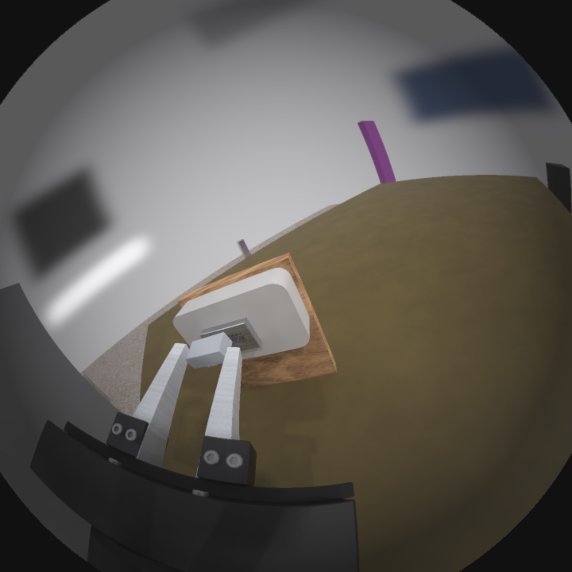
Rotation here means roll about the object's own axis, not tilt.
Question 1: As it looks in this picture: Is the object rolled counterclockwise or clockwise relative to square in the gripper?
Counterclockwise
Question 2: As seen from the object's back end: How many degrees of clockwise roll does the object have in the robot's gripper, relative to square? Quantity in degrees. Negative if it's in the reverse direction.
-24
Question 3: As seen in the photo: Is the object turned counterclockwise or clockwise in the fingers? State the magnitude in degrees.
Counterclockwise, 24 deg
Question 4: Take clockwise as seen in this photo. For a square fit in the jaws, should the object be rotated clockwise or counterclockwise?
Clockwise
